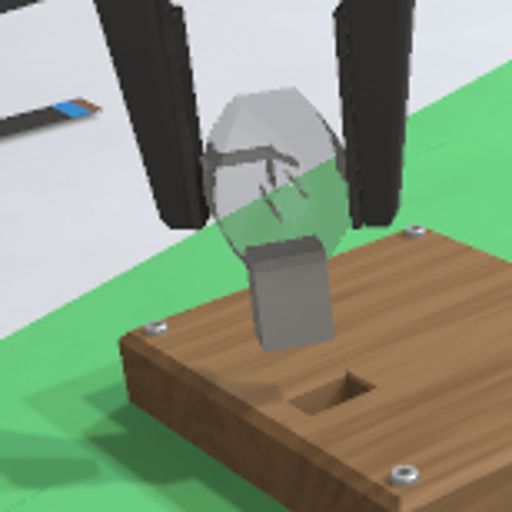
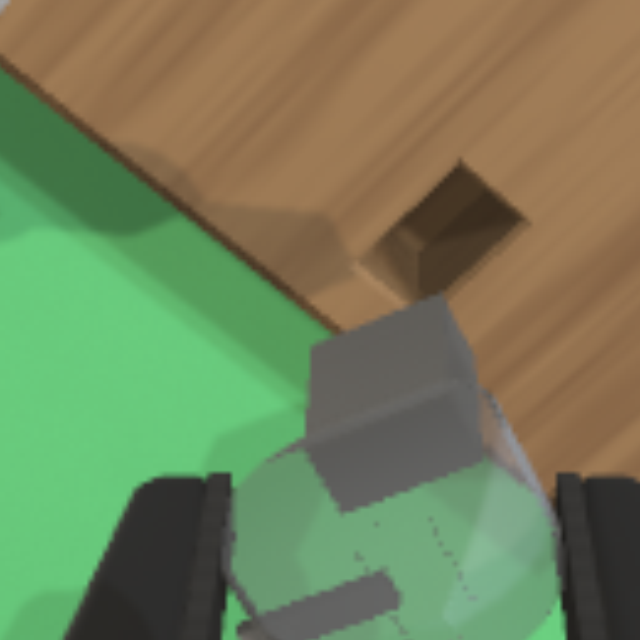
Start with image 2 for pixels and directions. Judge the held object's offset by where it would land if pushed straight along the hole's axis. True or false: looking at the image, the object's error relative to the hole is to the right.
False

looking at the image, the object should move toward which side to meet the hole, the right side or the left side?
the right side

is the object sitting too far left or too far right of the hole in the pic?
too far left

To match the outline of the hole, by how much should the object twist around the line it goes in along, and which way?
Anticlockwise, 22°.

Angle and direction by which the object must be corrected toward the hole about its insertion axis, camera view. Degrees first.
22° counterclockwise

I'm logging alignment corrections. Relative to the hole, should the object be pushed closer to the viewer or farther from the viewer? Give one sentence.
It should be pushed closer to the viewer.

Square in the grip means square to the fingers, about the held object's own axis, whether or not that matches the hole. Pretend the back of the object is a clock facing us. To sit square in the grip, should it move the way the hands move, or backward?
It should move the way the hands move, 25°.
